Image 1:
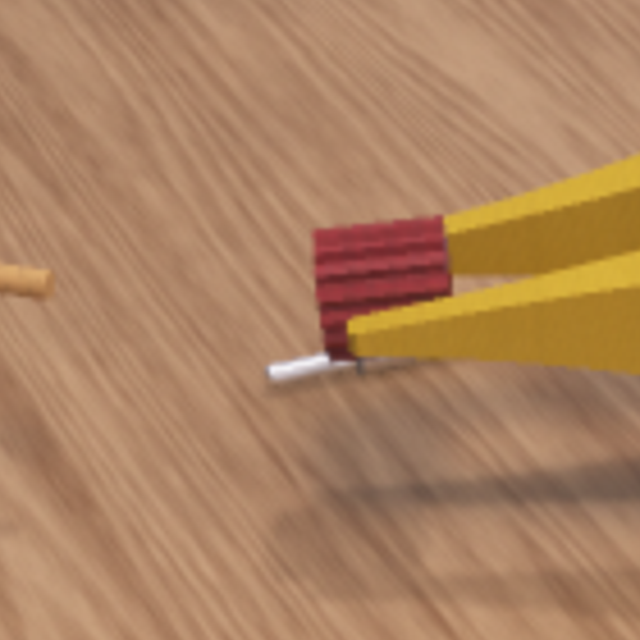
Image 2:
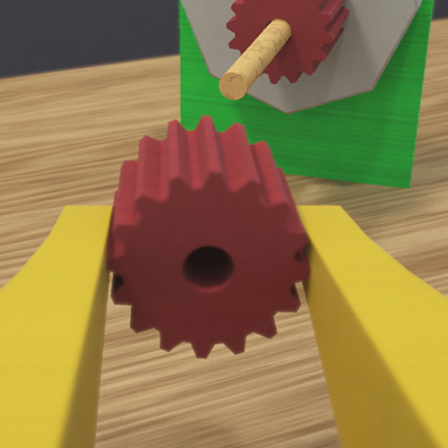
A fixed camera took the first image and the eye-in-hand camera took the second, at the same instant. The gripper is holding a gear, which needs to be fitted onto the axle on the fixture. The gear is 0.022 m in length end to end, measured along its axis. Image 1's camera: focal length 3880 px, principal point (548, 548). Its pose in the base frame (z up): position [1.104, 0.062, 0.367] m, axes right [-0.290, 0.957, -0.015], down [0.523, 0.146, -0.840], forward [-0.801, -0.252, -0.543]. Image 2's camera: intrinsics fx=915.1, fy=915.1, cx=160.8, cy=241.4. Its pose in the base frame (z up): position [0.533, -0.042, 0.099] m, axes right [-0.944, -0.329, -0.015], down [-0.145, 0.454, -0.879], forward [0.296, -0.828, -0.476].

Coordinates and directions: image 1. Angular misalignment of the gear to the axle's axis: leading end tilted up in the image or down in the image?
down
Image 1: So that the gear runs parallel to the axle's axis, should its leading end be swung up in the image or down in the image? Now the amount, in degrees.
up, 14°
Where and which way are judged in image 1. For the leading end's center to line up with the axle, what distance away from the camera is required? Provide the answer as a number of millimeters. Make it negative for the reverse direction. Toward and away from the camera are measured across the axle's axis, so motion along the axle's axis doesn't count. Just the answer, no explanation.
-7
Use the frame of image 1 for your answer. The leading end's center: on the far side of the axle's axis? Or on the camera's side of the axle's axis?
far side
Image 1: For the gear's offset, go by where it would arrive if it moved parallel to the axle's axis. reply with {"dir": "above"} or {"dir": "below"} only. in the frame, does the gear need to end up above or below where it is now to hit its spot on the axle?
{"dir": "below"}
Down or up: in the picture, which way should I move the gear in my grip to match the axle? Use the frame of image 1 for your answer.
down
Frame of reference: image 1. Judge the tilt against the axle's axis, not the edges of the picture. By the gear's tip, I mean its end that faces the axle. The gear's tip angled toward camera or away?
toward
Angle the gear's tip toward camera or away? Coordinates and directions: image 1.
away
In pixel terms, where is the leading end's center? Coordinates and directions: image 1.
(321, 296)
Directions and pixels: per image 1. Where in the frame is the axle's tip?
(49, 285)
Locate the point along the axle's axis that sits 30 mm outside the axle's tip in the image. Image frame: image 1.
(213, 308)
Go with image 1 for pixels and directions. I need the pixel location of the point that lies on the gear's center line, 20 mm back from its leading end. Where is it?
(438, 283)
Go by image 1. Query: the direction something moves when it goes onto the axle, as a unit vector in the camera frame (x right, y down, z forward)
[-0.96, -0.15, 0.25]
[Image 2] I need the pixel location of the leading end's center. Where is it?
(200, 198)
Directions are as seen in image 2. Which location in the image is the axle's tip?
(232, 86)
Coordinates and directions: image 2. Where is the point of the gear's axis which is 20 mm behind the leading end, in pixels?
(207, 261)
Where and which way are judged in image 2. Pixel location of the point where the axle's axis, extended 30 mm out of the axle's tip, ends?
(180, 148)
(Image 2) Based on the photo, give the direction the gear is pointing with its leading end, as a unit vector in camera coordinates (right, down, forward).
[0.00, -0.40, 0.92]
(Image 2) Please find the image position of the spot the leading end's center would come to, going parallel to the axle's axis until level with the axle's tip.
(278, 88)
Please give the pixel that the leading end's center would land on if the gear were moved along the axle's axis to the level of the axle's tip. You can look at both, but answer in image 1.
(68, 261)
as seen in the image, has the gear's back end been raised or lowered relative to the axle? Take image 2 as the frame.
it's been raised.
